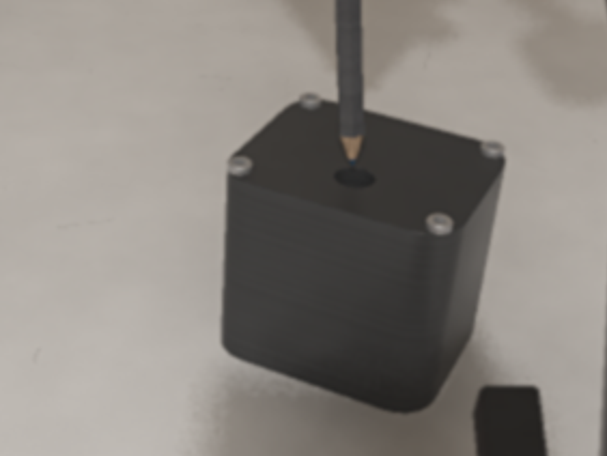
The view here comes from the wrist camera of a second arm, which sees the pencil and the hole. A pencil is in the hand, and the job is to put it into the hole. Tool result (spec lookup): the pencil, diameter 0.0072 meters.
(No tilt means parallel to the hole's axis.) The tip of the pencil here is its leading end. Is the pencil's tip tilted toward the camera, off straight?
Yes.

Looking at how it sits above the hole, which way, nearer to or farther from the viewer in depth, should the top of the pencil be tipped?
Toward the viewer

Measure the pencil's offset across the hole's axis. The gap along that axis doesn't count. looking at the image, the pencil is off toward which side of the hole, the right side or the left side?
the left side

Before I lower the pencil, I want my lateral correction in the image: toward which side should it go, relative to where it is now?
The right.

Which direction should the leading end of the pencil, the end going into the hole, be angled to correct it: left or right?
left
